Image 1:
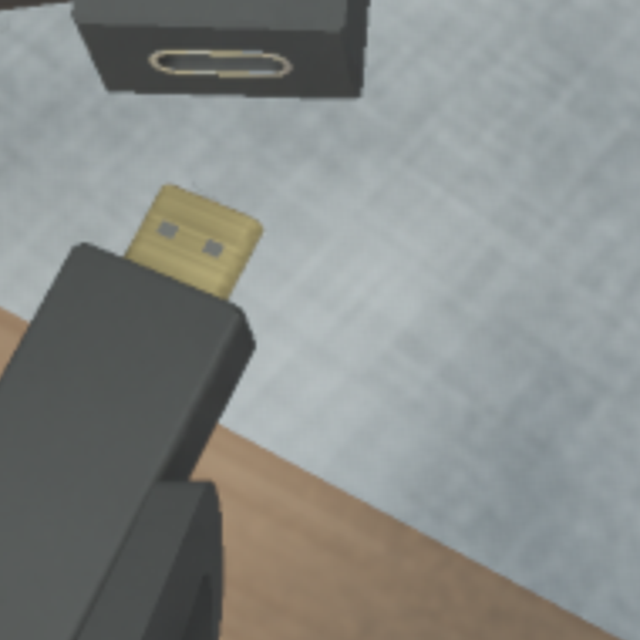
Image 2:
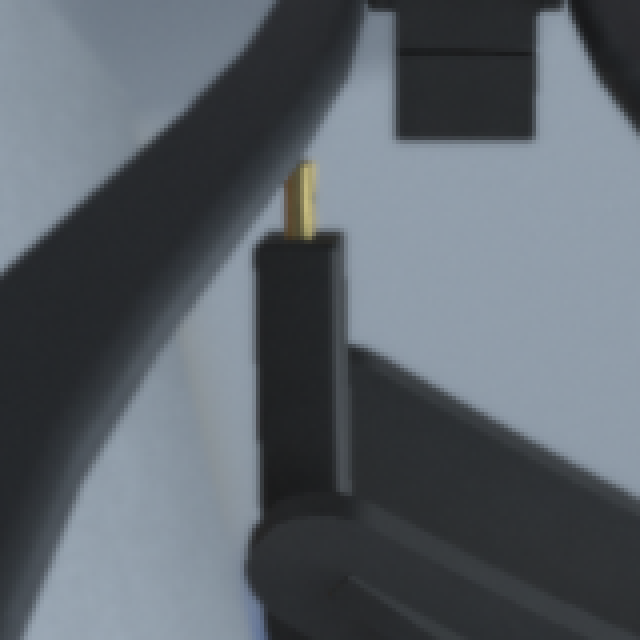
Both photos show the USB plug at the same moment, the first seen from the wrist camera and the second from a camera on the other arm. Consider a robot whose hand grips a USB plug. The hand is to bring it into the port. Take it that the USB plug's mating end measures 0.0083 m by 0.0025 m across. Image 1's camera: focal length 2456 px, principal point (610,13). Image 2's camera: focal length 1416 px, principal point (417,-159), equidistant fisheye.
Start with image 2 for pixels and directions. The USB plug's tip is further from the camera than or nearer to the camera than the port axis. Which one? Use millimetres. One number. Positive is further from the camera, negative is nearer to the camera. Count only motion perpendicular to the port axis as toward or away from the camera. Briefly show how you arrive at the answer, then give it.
Image 2: tip at (300,160), port at (462,105)
Image 1: tip at (214,205), port at (220,63)
Let g be the gap along the axis, d the offset away from image 2's camera, and s the offset to the right in image 2
s ≈ -14.9 mm
In image 2 it looks 5.3 mm out along the axis: 0.93 g - 0.36 d - 0.02 s = 5.3
In image 1 it looks 0.7 mm across the axis (right is positive): 0.99 d - 0.16 s = 0.7
Solving: g = 4.7 mm, d = -1.7 mm
Answer: -1.7
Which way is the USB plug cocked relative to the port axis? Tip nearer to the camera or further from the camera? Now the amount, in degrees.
Further, 21°
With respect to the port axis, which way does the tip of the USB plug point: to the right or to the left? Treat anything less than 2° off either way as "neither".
neither
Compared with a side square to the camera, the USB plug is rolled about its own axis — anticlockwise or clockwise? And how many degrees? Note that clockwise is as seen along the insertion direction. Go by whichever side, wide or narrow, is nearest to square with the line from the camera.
Anticlockwise, 5°
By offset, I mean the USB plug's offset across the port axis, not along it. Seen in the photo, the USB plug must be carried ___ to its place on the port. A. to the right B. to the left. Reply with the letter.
A
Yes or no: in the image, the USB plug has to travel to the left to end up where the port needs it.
No
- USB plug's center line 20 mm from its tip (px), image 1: (81,455)
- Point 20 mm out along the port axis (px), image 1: (188,349)
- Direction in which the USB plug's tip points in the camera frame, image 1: [0.39, -0.83, 0.41]
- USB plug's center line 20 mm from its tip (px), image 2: (303,374)
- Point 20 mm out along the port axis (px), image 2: (459,295)
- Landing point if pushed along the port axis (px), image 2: (298,113)
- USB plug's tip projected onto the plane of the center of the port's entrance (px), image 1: (221,145)
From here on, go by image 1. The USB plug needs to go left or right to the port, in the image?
Left
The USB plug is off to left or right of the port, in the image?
Right
